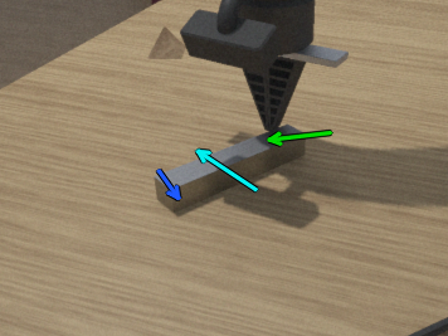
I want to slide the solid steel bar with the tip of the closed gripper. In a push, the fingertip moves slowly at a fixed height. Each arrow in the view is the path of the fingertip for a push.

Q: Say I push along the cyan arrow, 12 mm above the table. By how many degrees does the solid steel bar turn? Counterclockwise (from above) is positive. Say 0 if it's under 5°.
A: -42
